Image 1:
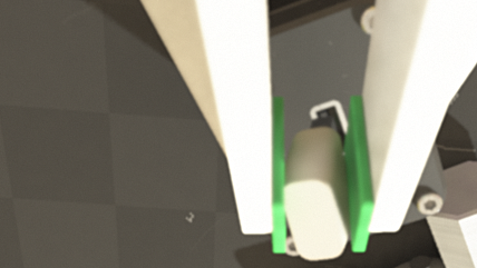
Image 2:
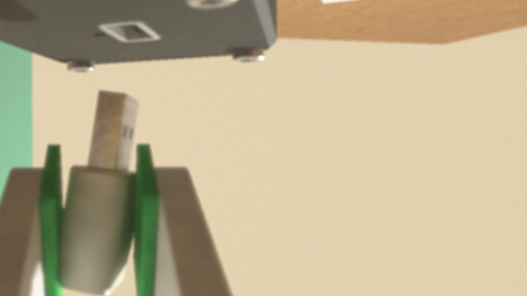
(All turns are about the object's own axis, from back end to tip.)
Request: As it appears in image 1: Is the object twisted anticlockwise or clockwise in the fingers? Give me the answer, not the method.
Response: Anticlockwise
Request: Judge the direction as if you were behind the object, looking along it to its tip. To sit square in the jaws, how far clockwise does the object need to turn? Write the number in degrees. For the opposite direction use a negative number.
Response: 14
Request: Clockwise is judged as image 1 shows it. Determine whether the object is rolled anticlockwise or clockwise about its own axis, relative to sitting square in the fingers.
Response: Anticlockwise
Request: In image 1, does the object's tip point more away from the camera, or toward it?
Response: Away
